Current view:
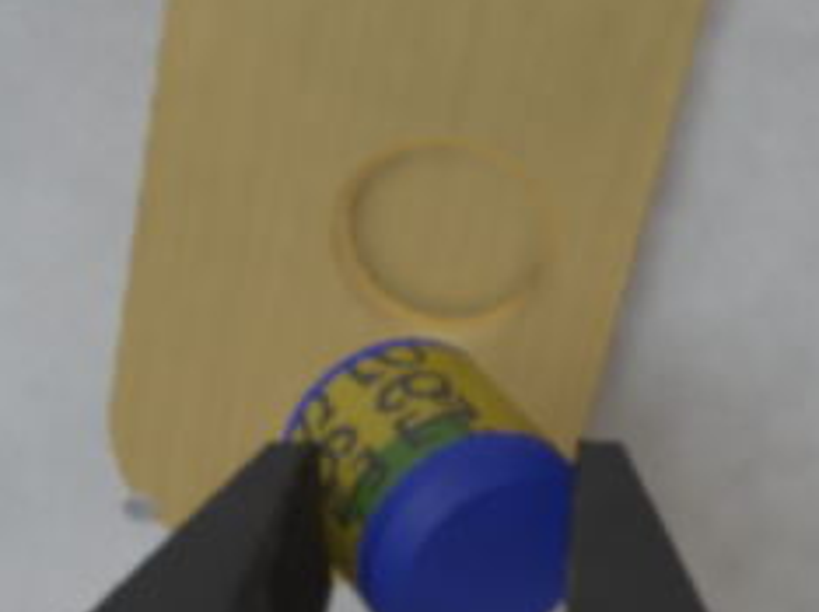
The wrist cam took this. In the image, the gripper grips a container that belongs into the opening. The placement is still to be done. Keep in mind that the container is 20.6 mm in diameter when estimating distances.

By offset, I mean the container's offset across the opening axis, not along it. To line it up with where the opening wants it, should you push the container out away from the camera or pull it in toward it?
Push out
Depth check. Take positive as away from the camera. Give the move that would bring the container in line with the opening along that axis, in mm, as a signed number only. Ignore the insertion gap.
+4.4
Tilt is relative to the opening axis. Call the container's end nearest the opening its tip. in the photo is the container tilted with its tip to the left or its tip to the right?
left
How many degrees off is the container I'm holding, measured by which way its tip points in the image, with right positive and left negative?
-32°
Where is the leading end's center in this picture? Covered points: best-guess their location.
[379, 431]
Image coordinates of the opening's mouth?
[444, 245]
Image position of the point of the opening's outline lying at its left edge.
[344, 218]
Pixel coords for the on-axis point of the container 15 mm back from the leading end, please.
[455, 519]
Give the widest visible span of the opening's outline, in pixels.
204
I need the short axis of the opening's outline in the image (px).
182
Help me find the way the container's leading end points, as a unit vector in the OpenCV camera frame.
[-0.52, -0.52, 0.67]
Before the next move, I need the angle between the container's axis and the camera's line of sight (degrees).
40
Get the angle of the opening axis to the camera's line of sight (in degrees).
26
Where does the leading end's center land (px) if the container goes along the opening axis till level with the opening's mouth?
[438, 205]
